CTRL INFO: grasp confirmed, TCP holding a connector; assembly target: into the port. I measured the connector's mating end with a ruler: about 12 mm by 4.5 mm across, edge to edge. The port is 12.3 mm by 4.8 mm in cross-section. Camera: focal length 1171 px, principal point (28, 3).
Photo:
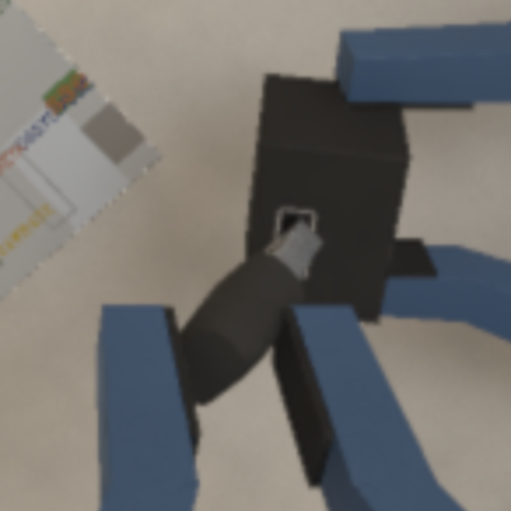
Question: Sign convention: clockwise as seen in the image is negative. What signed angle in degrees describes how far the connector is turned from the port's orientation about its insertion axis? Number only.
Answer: -33
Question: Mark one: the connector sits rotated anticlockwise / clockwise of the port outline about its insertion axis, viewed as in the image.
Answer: clockwise
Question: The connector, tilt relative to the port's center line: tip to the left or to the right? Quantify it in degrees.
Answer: 19° right
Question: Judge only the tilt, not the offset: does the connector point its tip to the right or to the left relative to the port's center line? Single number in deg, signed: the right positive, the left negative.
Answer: 19
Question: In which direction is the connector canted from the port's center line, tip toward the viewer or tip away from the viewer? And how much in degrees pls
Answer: 8° away
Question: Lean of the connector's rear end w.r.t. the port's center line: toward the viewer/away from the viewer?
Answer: Toward
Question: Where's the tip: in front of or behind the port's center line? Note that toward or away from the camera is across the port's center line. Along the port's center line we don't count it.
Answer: In front
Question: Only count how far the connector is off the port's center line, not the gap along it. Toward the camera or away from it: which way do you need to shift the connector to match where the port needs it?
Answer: Away
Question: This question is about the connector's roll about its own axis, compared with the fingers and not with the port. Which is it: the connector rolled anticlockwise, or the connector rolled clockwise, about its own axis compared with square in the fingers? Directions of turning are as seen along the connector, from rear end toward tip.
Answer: Clockwise
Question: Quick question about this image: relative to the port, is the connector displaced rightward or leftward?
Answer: It's displaced leftward.
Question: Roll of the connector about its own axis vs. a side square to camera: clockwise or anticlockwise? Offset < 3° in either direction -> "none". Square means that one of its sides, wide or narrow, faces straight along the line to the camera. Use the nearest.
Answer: Clockwise
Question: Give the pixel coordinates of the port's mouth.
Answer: (292, 243)
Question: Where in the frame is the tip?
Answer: (286, 251)
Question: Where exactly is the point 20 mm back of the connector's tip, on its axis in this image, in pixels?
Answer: (236, 322)
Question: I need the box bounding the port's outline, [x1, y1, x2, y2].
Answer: [273, 210, 312, 275]
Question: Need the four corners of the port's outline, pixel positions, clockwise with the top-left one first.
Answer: (281, 210), (312, 214), (303, 275), (273, 271)
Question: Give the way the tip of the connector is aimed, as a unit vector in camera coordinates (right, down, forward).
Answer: [0.51, -0.31, 0.80]
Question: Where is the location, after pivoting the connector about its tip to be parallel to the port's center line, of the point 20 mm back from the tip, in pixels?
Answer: (287, 346)
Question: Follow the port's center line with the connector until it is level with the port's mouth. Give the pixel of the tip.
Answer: (286, 204)
